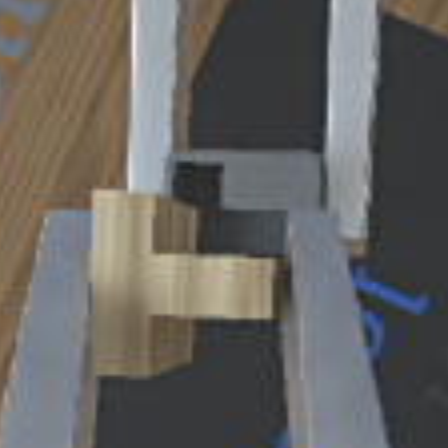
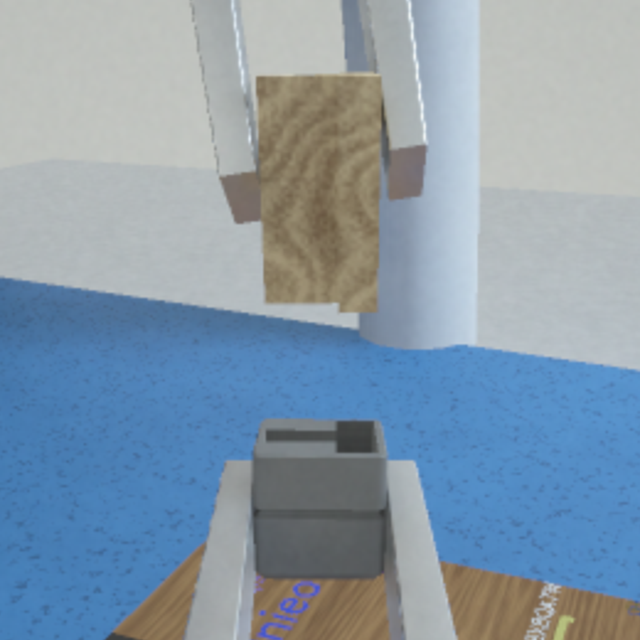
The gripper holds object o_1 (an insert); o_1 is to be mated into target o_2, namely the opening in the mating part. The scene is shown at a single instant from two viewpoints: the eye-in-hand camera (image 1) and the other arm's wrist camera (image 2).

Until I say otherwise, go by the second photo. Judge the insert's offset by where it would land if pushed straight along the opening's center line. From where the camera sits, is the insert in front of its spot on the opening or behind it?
behind

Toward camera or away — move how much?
5 mm toward the camera.

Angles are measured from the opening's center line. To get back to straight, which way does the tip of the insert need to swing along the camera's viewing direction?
Toward the camera
